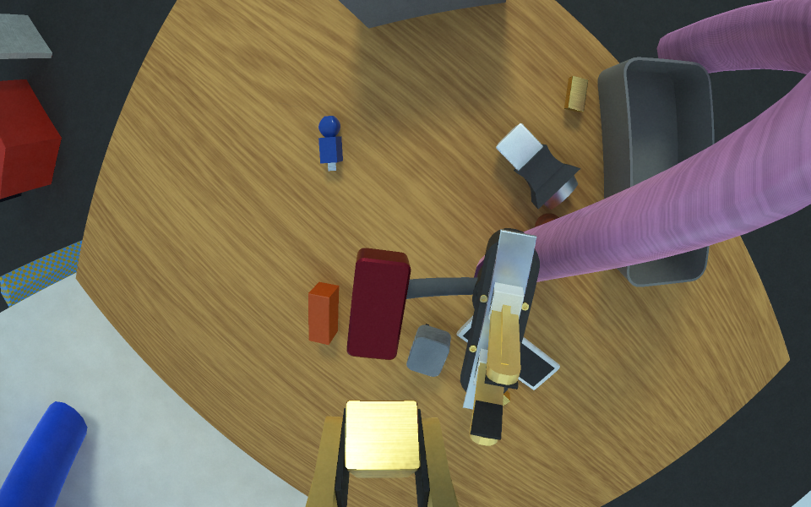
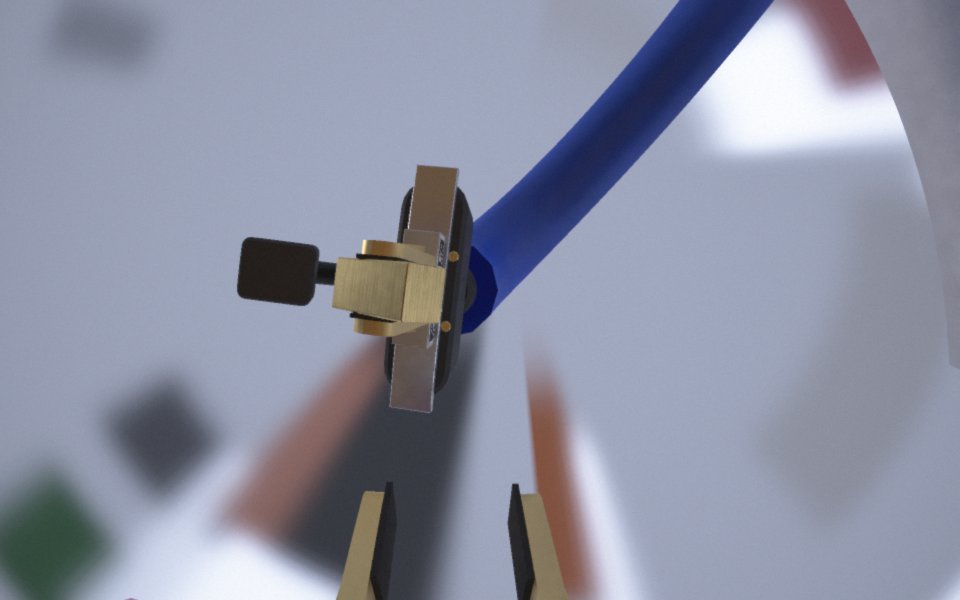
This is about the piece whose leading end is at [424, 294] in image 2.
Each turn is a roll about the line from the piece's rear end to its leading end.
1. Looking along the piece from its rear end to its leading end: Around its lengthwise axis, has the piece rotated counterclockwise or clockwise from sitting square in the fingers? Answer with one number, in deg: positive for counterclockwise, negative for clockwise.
1
